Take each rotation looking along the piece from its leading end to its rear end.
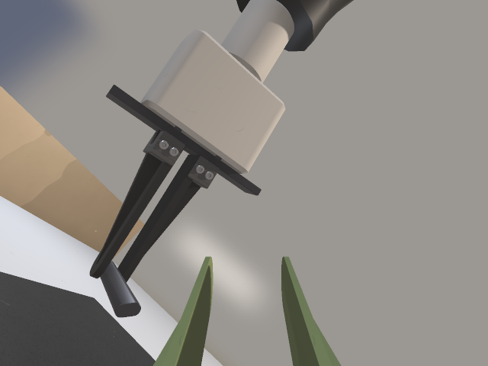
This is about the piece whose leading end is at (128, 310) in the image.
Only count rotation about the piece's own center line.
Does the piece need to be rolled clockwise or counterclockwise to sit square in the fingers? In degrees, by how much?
Clockwise, 28°
